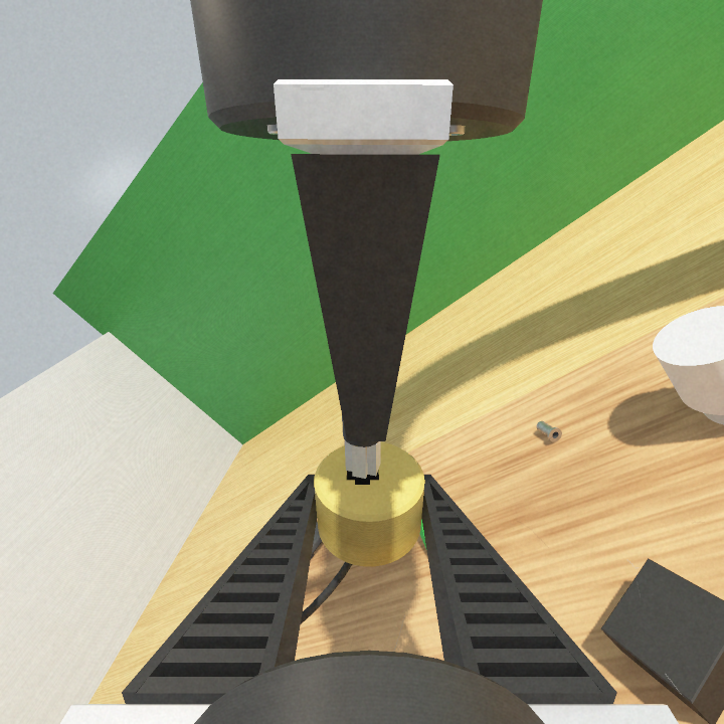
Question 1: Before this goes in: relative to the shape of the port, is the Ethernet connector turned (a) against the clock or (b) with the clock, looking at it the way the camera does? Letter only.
b

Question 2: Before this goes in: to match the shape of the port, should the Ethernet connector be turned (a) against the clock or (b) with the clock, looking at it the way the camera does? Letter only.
a

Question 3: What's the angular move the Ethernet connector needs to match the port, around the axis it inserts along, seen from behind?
15 degrees counterclockwise
